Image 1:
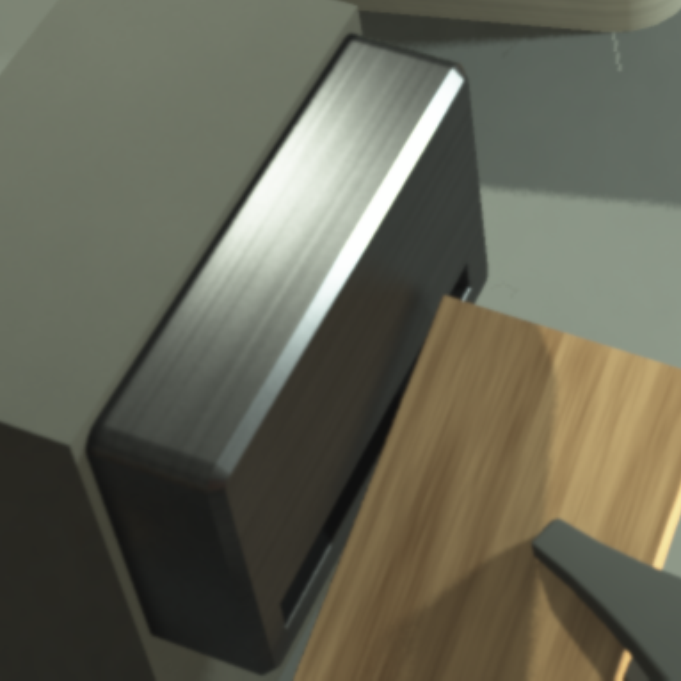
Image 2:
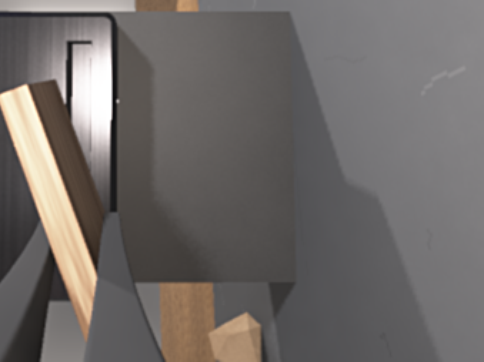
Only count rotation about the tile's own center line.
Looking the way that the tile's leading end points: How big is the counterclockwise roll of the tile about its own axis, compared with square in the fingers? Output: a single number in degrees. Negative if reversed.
20.9
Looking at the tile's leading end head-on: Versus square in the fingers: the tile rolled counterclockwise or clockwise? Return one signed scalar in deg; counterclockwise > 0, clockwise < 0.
-20.9
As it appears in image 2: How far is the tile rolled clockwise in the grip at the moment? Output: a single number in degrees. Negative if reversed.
-20.9
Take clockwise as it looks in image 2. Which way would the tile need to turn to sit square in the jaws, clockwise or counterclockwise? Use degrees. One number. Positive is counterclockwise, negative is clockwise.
-20.9
